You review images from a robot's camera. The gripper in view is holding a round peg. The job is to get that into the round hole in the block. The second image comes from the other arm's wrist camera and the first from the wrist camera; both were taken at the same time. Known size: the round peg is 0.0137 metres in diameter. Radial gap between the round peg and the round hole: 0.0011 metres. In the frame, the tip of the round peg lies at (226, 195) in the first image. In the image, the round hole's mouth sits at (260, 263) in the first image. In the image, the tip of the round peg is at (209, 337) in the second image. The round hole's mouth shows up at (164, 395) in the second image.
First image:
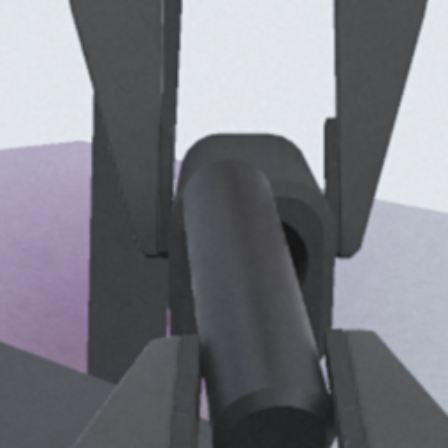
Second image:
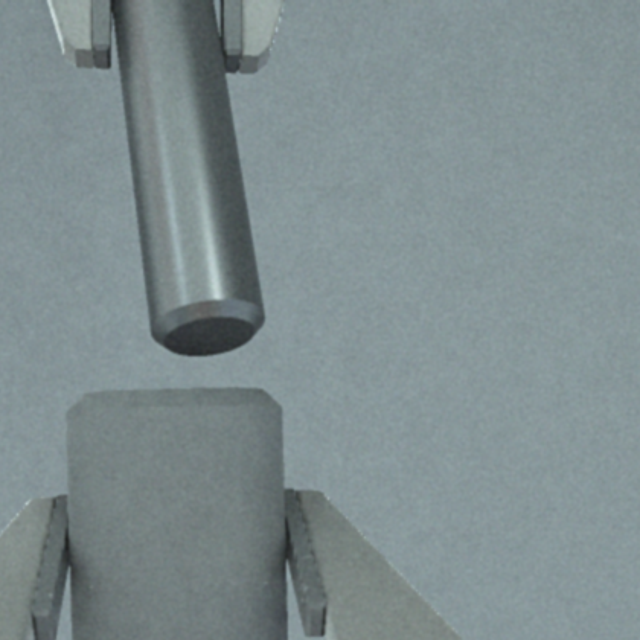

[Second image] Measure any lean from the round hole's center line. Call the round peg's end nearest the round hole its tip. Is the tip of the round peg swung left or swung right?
It's swung right.
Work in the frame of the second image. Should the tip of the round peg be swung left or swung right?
It should be swung left.
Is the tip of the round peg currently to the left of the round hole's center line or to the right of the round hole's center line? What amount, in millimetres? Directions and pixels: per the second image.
5.8 mm right
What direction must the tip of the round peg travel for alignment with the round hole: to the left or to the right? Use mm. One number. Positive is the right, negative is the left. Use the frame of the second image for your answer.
-5.8
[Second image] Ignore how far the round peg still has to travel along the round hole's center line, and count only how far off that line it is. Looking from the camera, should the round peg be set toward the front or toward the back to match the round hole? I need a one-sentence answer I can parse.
It should be set toward the back.
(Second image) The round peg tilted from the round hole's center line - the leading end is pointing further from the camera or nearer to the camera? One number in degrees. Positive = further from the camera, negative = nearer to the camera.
-17
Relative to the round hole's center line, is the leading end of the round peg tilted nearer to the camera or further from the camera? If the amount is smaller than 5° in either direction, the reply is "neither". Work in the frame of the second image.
nearer
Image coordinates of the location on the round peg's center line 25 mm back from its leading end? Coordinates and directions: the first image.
(245, 288)
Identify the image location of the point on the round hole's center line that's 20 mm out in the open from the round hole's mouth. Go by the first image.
(266, 302)
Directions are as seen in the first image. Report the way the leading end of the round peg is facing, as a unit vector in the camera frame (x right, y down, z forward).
[-0.12, -0.57, 0.81]
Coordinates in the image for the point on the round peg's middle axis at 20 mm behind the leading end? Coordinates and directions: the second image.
(188, 190)
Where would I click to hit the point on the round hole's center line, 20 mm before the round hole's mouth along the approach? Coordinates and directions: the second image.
(160, 244)
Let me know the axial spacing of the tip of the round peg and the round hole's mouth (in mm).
5.8
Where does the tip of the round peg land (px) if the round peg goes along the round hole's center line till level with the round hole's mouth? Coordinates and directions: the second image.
(210, 386)
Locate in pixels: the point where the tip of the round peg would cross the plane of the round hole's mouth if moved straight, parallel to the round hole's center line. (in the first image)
(226, 187)
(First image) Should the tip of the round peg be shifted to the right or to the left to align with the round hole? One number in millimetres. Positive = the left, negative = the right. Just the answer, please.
-5.5
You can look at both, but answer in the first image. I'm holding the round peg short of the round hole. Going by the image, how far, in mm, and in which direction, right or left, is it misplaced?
5.5 mm, left
